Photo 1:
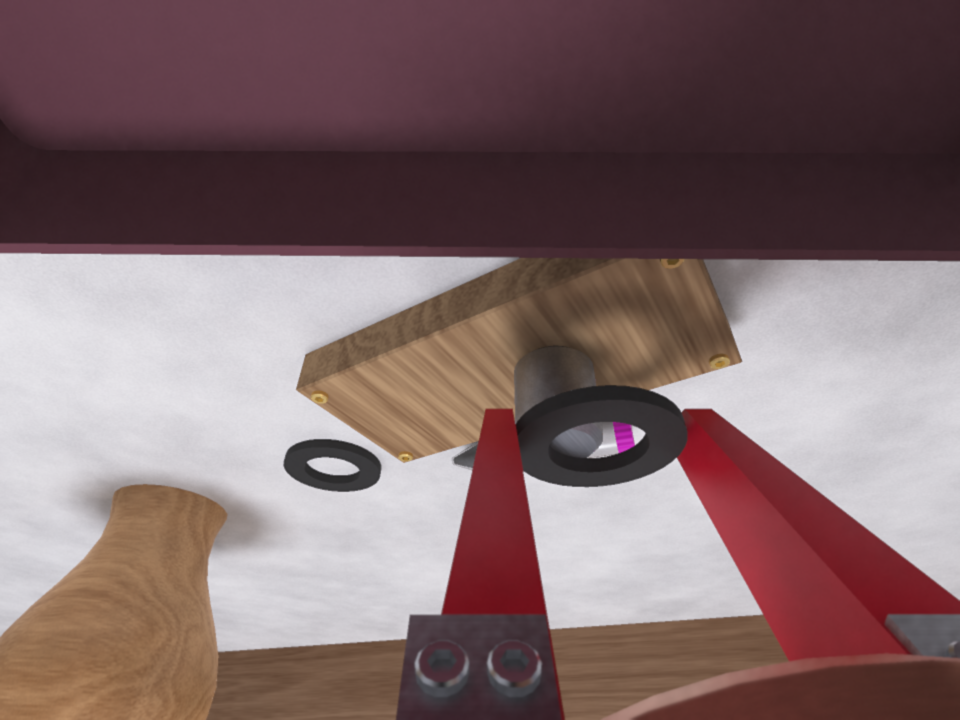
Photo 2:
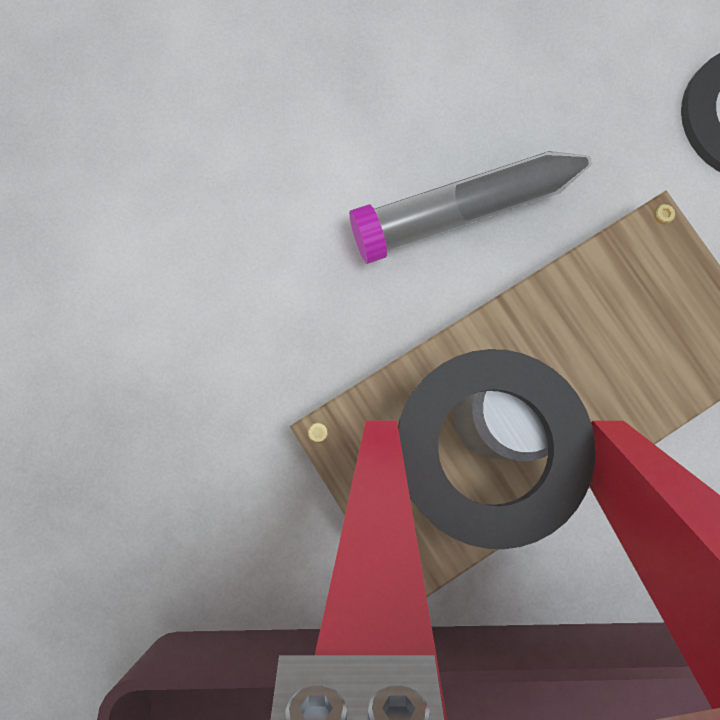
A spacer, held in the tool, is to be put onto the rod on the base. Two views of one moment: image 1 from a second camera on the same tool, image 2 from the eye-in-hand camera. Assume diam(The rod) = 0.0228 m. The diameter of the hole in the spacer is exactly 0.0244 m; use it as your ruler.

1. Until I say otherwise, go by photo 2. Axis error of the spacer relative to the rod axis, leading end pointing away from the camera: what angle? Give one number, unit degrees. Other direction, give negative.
1
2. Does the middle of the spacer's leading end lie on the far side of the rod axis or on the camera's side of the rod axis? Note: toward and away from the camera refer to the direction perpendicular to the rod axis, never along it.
Camera's side
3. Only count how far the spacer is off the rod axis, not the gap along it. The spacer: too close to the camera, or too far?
Too close
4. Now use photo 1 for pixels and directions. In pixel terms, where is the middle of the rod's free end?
[559, 447]
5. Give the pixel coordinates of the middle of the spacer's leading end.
[595, 434]
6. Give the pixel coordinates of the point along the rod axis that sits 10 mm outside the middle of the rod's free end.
[562, 482]
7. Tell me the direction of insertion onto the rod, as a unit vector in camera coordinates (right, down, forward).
[0.03, -0.78, 0.63]
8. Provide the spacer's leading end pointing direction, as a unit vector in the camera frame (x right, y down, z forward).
[0.00, -0.78, 0.63]
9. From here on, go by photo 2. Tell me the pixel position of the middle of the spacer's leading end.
[491, 447]
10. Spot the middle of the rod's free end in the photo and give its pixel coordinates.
[525, 409]
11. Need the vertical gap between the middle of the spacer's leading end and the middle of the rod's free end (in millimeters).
0.7 mm
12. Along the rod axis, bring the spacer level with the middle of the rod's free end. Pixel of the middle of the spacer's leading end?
[491, 447]
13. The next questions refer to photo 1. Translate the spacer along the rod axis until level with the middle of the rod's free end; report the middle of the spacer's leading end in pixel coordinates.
[595, 431]
